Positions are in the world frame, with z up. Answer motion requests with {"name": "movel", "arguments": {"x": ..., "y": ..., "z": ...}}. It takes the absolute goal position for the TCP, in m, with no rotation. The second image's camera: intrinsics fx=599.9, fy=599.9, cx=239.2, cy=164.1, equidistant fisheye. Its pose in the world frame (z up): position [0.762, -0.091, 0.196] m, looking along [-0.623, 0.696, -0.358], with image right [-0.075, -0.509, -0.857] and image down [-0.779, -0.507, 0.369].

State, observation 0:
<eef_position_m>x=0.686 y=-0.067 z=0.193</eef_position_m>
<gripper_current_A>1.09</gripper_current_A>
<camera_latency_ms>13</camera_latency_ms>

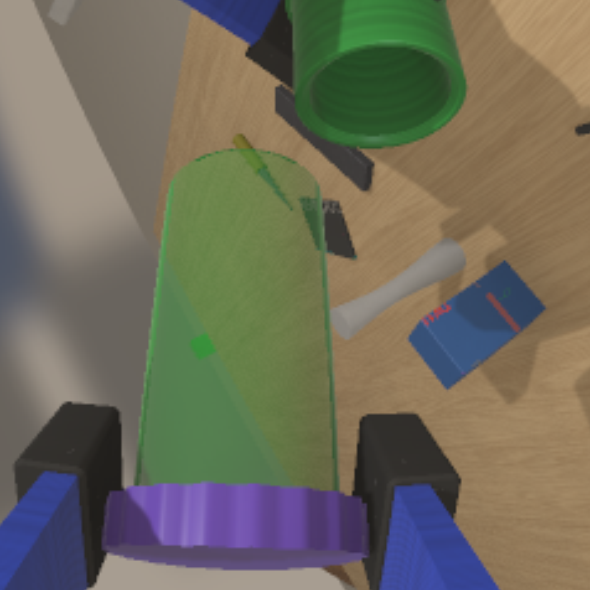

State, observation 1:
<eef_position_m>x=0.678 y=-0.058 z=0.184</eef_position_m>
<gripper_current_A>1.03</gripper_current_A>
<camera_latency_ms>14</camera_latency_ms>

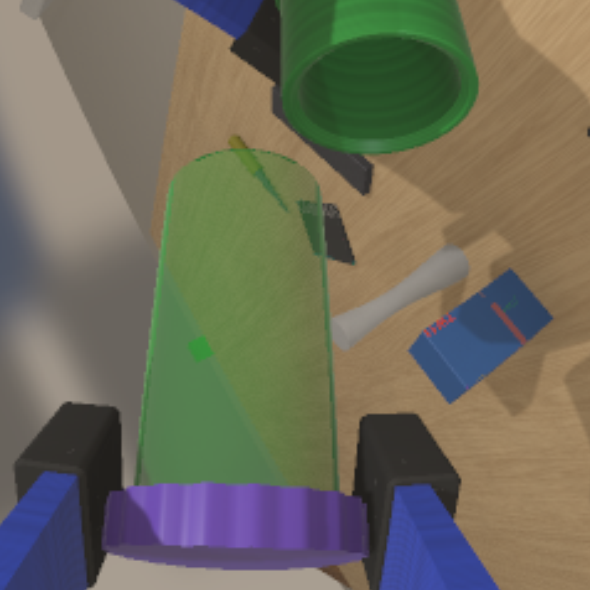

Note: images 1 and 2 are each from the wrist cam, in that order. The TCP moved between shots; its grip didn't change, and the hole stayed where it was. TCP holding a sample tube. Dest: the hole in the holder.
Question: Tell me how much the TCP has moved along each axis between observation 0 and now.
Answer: x=-0.008 y=0.009 z=-0.009
